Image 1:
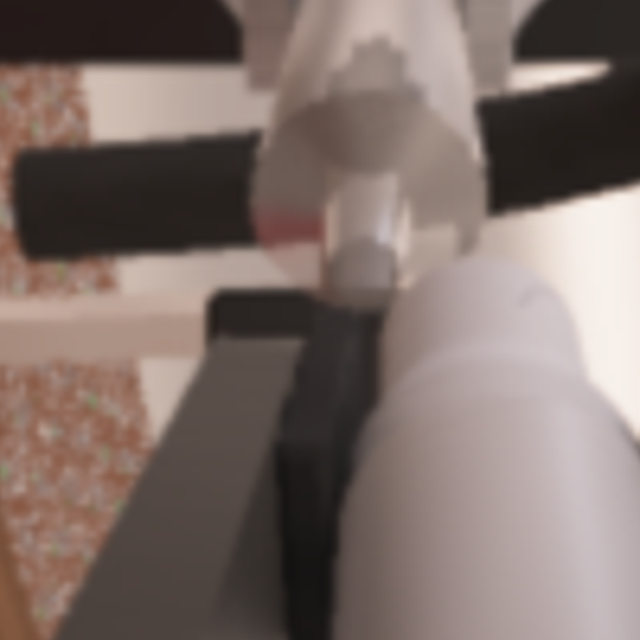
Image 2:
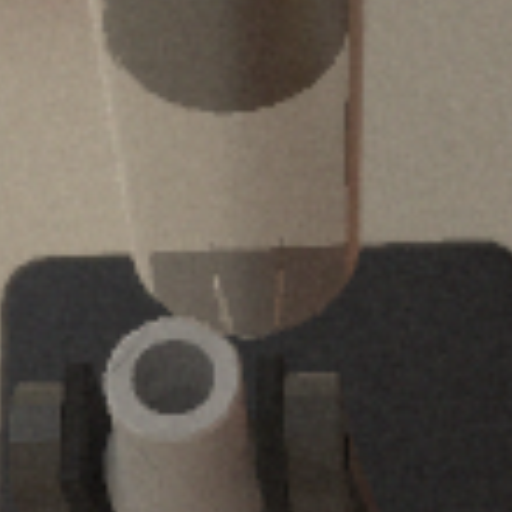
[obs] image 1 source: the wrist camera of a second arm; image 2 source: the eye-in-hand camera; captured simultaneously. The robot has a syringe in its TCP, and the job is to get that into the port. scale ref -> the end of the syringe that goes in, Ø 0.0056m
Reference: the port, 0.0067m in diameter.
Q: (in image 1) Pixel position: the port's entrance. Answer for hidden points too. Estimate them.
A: (479, 345)

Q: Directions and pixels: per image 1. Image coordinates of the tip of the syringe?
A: (365, 270)

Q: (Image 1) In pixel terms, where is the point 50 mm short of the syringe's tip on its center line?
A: (376, 58)

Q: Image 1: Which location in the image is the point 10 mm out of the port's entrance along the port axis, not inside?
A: (472, 275)

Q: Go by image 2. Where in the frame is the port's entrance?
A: (173, 377)

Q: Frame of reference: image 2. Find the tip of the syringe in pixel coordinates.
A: (251, 313)

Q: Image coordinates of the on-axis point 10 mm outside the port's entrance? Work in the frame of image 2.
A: (164, 318)

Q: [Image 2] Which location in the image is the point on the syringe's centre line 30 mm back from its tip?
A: (234, 91)

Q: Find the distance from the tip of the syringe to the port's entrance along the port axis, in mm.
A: 9.9 mm

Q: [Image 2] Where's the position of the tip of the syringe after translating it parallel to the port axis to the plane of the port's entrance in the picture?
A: (255, 371)

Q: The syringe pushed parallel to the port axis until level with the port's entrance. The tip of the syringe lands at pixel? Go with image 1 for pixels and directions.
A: (361, 339)

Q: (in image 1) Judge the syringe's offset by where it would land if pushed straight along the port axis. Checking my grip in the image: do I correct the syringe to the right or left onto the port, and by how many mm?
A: Right, 6.6 mm

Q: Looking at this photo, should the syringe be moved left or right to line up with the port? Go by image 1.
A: It should be moved right.

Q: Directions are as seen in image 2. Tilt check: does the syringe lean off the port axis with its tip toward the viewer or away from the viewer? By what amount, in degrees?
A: 0°

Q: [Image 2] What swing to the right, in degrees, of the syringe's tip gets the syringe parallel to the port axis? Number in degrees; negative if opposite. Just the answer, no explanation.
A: 0
